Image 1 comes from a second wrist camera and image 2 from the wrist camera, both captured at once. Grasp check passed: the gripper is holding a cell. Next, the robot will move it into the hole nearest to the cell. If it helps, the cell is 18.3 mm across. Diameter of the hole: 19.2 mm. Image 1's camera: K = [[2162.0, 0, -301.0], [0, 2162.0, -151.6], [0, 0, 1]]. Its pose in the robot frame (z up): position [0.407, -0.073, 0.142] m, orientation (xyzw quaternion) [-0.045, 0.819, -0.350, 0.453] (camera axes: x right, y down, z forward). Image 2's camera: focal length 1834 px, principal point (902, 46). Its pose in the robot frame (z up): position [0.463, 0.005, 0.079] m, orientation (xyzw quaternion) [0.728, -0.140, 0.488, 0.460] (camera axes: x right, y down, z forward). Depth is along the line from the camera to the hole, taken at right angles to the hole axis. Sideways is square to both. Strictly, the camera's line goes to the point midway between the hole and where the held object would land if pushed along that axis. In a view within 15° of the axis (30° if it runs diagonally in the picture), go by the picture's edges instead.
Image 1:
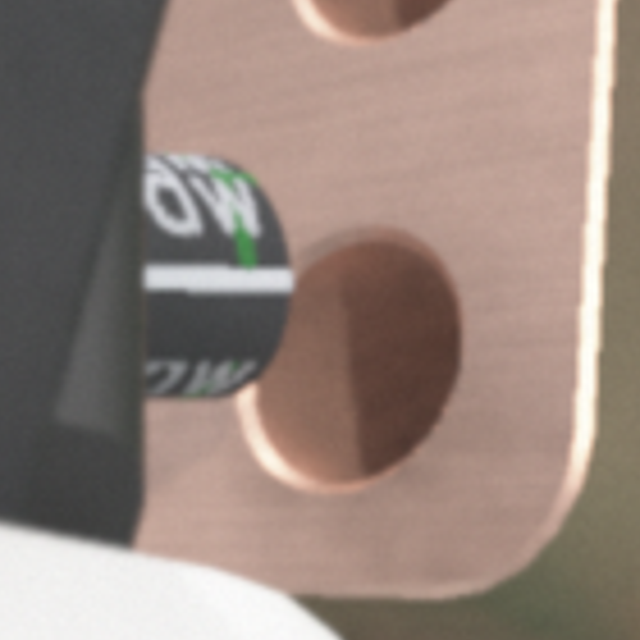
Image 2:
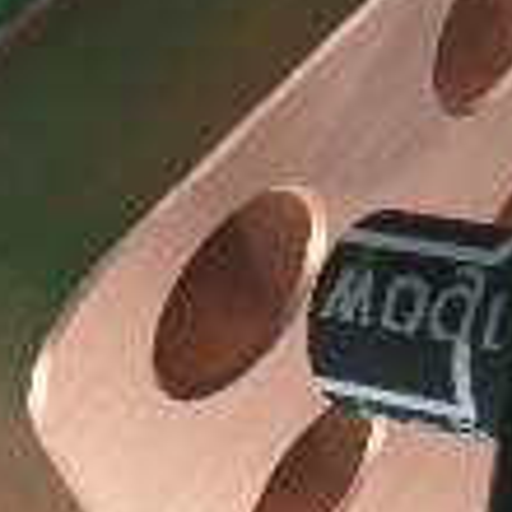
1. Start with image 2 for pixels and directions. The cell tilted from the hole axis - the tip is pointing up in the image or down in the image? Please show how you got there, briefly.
Tip at (375, 309)
10 mm back along its center line: (465, 326)
If it were straight, that would be at (465, 361)
The difference has a component of 29.7 px up in the image
At about 11.77 px/mm, that's 29.7 / 11.77 = 2.5 mm
Its back end leans asin(2.5 / 10) = 14° that way, so its tip points down in the image
=> Down
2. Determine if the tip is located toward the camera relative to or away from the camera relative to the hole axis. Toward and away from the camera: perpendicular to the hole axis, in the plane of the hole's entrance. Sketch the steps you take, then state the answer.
Image 2: tip at (375, 309), hole at (243, 293)
Image 1: tip at (212, 276), hole at (345, 355)
Let g be the gap along the axis, d the offset away from image 2's camera, and s the offset downward in image 2
s ≈ -4.3 mm
In image 2 it looks 10.4 mm out along the axis: 0.87 g + 0.49 d + 0.01 s = 10.4
In image 1 it looks -0.5 mm across the axis (down is positive): -0.68 d - 0.73 s = -0.5
Solving: g = 9.0 mm, d = 5.4 mm
=> Away
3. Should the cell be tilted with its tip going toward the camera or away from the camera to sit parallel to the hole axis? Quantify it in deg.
15° toward
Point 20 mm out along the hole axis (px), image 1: (166, 260)
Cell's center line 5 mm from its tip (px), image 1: (161, 275)
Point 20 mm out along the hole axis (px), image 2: (426, 399)
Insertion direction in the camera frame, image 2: [-0.87, -0.41, 0.26]
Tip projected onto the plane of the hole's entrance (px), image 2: (297, 265)
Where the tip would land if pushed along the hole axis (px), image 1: (288, 317)
